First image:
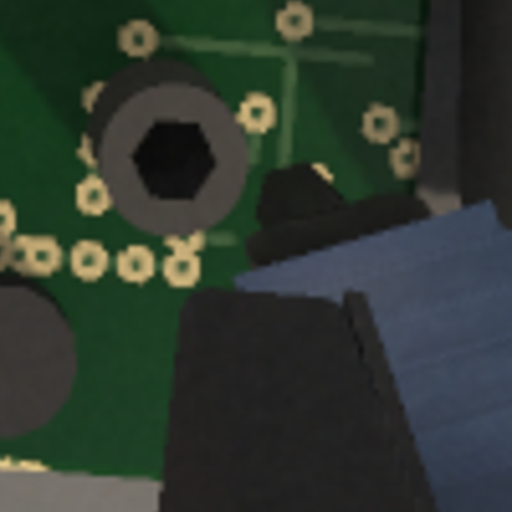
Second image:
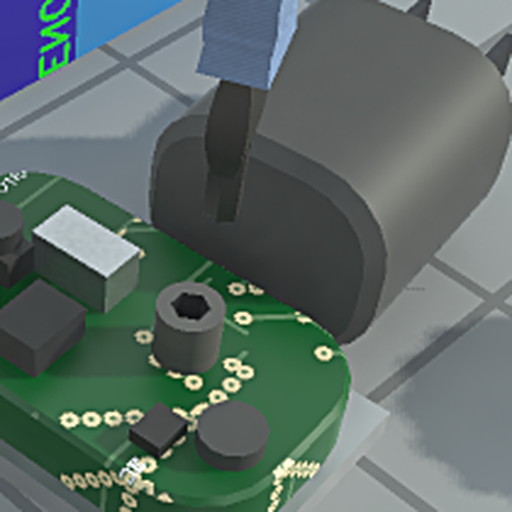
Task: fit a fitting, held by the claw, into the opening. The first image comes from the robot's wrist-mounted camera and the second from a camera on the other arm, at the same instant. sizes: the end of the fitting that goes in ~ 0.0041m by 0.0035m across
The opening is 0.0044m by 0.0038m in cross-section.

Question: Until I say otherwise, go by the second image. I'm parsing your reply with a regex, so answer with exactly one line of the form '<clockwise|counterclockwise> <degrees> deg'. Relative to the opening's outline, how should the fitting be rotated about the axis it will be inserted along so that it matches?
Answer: clockwise 21 deg
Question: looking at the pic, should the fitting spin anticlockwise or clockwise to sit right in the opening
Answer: clockwise
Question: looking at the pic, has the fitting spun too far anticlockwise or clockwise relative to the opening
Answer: anticlockwise
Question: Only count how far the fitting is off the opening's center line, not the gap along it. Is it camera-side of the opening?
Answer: No.
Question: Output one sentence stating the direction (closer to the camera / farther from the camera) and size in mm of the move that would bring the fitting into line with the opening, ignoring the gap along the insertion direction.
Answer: Move it 4.1 mm closer to the camera.
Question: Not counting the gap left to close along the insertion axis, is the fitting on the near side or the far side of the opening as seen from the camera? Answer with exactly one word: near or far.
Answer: far
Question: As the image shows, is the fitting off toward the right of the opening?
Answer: Yes
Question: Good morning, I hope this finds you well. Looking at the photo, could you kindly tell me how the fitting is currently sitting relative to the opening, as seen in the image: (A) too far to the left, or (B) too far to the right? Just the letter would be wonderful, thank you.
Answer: B
